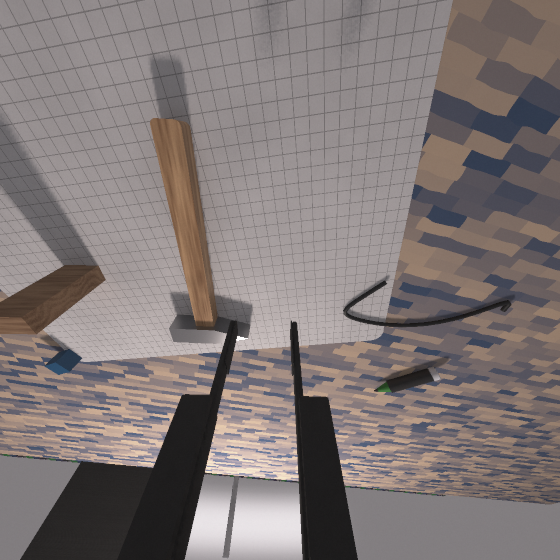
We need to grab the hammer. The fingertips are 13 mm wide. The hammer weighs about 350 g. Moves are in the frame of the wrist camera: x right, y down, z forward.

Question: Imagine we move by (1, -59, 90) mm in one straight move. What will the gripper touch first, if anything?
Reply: The table
